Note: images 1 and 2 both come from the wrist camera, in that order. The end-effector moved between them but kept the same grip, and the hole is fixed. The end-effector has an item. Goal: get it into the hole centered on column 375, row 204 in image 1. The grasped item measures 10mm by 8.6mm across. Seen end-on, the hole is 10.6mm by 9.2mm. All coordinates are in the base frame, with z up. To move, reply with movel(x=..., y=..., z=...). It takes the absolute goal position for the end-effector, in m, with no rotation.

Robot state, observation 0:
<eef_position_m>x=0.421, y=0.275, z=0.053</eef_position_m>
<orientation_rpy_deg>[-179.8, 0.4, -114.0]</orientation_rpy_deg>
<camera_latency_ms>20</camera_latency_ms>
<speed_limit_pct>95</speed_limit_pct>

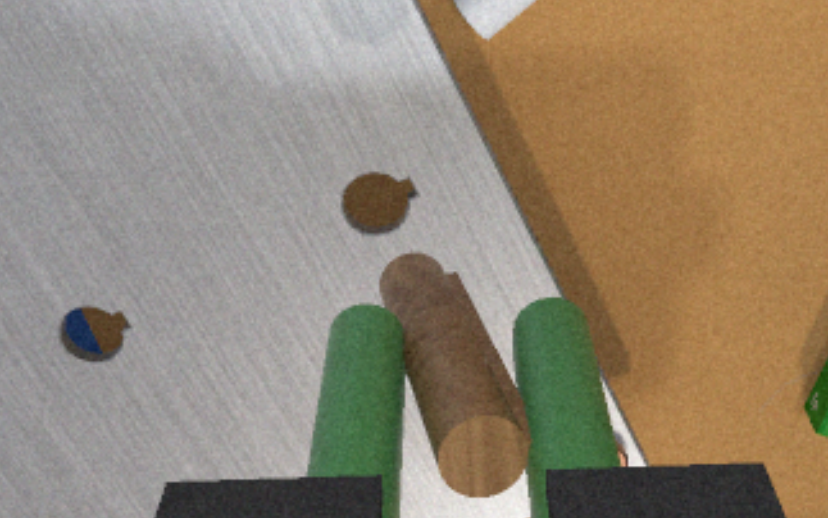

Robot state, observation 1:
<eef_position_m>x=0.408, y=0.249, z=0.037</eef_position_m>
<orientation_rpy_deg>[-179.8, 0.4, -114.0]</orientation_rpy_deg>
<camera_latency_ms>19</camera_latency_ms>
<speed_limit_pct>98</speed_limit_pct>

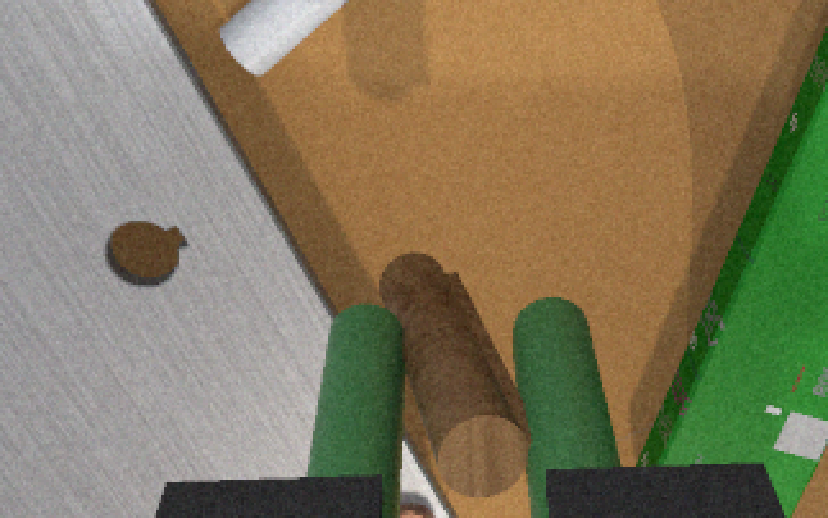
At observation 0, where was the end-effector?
x=0.421, y=0.275, z=0.053
